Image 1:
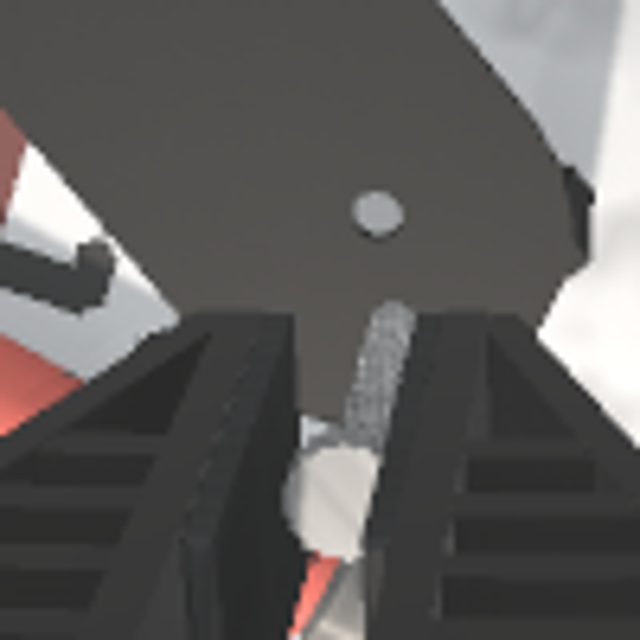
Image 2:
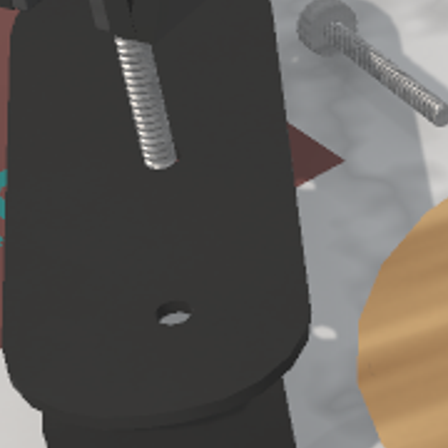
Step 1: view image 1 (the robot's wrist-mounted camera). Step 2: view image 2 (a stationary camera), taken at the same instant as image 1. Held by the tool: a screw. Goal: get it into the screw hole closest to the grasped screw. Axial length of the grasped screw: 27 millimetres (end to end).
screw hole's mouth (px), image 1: (376, 217)
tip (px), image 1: (394, 323)
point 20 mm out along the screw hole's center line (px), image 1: (350, 324)
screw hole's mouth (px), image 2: (173, 312)
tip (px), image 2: (160, 160)
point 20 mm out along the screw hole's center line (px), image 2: (135, 147)
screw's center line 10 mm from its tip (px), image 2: (139, 69)
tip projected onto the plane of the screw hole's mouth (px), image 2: (196, 320)
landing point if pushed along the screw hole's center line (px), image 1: (415, 218)
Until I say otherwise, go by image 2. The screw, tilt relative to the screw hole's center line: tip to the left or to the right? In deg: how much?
right, 1°
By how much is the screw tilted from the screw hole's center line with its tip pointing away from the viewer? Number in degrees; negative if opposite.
-1
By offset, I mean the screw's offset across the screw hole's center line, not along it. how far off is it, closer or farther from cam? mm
closer, 2.0 mm
